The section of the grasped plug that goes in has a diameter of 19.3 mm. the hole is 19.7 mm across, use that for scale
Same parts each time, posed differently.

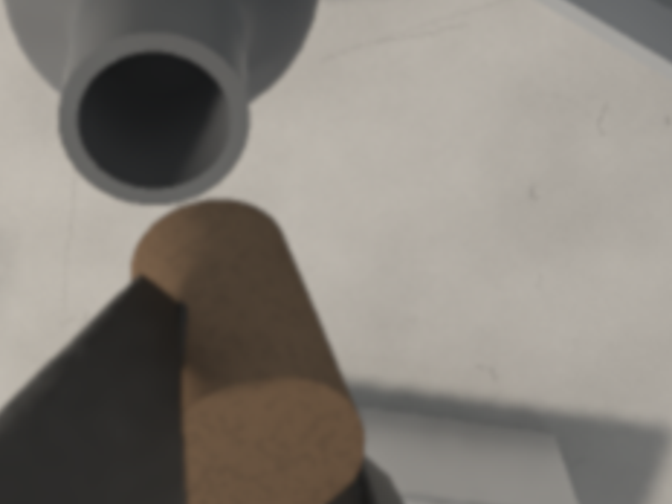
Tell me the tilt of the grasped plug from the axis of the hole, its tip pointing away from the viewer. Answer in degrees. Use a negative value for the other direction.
-8

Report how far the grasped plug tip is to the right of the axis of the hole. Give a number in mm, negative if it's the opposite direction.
6.9

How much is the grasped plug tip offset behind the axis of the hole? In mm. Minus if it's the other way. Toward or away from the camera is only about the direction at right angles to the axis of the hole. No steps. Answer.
3.2

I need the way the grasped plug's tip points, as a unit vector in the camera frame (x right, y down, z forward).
[-0.18, -0.50, 0.85]

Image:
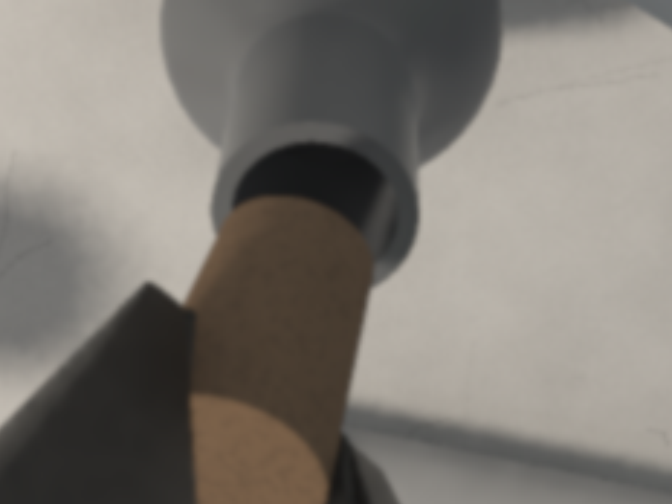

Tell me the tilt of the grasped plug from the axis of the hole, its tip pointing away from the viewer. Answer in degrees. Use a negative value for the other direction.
-12

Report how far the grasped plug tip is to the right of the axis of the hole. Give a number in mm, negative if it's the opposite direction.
-1.7

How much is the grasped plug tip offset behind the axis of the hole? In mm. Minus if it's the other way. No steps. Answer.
-1.1

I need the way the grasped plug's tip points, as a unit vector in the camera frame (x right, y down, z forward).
[0.26, -0.57, 0.78]

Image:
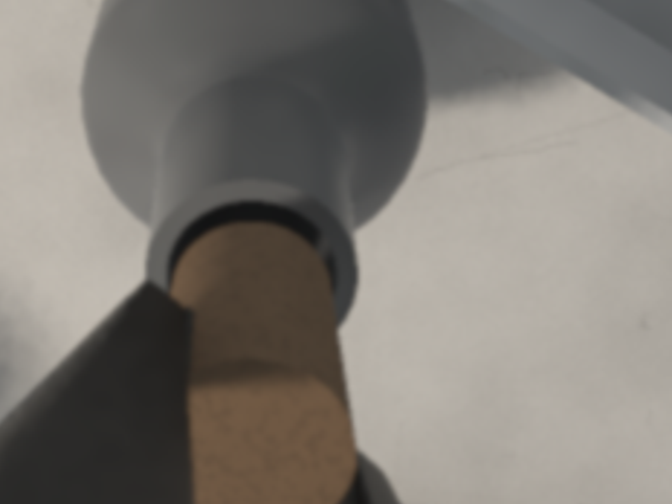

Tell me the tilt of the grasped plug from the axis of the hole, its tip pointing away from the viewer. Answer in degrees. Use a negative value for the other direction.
0

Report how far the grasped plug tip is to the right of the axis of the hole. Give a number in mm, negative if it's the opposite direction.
0.0

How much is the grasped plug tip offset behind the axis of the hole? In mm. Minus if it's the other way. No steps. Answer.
0.1

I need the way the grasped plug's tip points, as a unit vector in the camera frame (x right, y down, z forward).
[0.01, -0.35, 0.94]

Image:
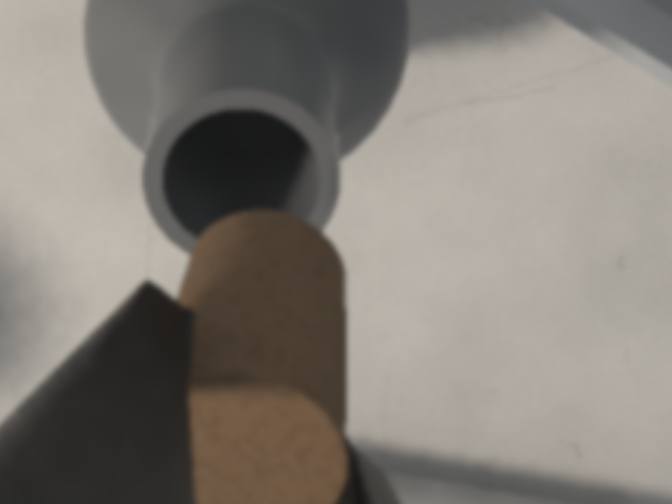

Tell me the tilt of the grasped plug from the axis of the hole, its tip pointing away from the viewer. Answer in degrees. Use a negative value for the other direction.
-6

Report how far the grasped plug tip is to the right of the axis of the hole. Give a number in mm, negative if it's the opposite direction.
3.2

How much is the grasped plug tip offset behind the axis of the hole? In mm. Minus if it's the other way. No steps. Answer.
2.1

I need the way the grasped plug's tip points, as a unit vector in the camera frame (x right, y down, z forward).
[0.11, -0.44, 0.89]

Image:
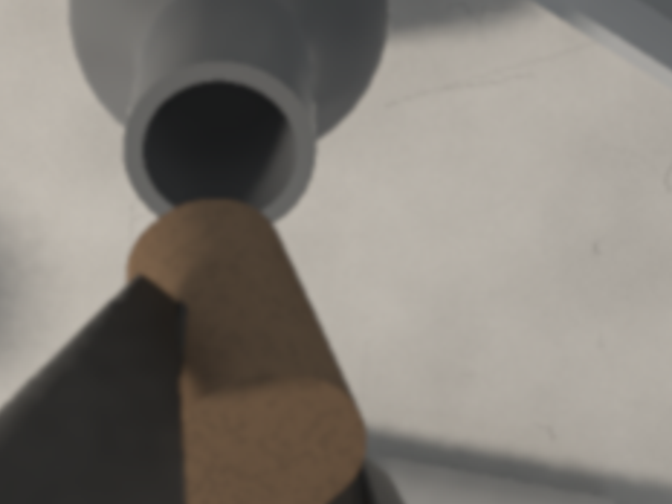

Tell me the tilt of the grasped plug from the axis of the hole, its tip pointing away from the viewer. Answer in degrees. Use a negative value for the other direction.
-9

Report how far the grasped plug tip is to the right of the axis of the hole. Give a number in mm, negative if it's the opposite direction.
-0.7

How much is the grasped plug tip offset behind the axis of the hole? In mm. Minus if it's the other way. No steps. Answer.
1.8

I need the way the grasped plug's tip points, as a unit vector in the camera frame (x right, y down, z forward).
[-0.21, -0.49, 0.85]

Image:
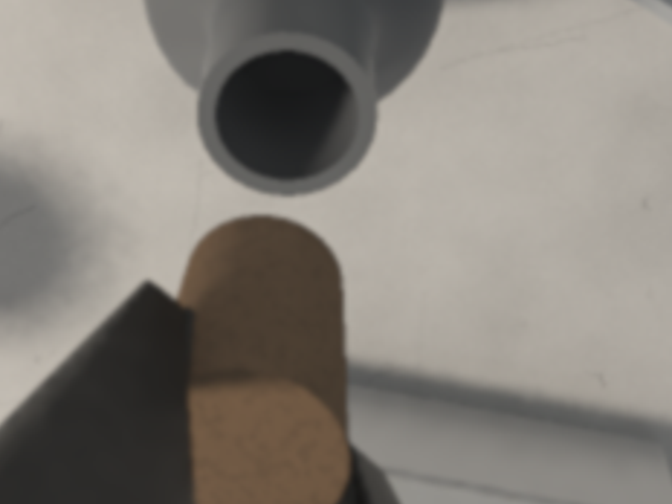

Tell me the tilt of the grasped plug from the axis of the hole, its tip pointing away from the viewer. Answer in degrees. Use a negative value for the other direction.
-2

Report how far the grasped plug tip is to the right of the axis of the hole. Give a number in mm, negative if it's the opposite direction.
-1.6

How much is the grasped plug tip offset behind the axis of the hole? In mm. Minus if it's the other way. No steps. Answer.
1.8

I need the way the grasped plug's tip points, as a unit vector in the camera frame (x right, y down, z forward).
[0.09, -0.41, 0.91]

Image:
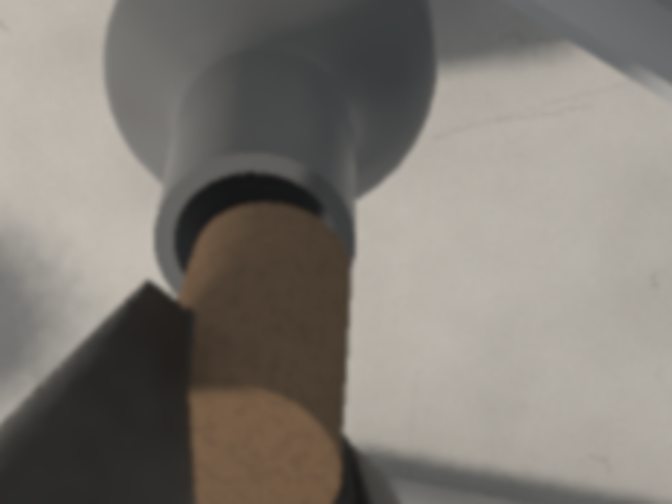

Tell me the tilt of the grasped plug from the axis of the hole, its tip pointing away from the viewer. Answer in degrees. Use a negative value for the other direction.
-7

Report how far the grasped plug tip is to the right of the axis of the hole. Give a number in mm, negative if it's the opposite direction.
2.3

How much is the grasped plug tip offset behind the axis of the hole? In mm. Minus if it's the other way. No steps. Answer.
-4.9

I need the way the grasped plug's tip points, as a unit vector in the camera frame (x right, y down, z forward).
[0.14, -0.50, 0.86]

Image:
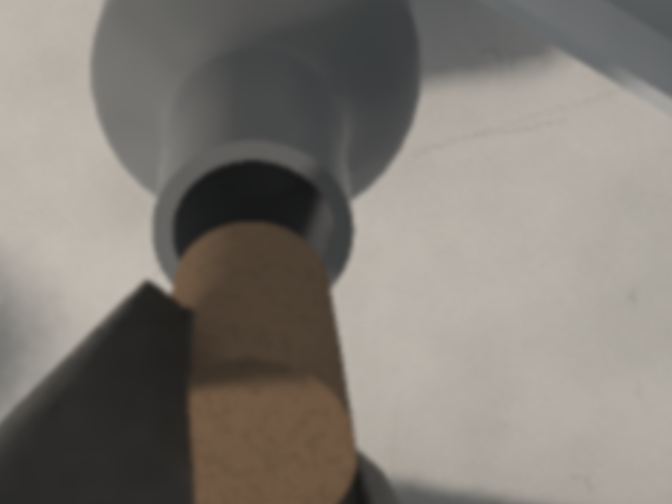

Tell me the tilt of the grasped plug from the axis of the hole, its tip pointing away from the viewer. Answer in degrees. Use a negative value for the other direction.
0

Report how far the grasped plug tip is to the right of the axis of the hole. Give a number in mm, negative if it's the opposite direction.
0.0

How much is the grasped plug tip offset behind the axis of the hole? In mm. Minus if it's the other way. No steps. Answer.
0.0

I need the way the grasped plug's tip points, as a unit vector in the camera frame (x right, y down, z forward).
[0.01, -0.35, 0.94]
